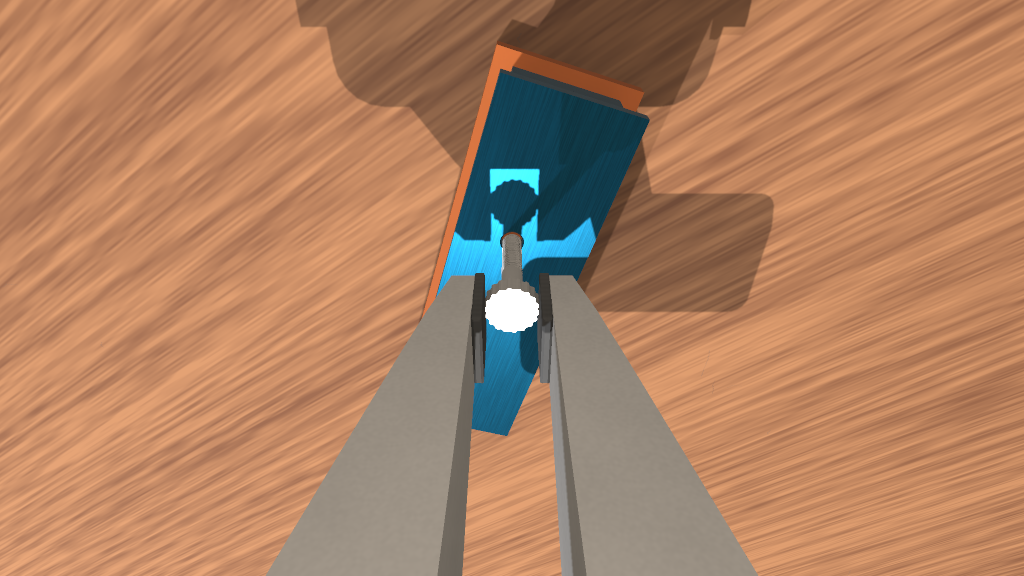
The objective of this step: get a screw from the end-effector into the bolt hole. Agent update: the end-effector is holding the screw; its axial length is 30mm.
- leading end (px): [511, 241]
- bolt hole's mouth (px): [511, 242]
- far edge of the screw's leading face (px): [511, 249]
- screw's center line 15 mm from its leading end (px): [511, 273]
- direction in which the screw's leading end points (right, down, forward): [0.00, -0.57, 0.82]
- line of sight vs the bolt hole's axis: 30°
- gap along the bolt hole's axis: 1.2 mm
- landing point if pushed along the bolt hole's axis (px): [511, 239]
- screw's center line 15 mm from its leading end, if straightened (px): [511, 273]

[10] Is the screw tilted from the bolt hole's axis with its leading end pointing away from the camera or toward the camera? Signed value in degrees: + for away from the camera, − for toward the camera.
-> 0
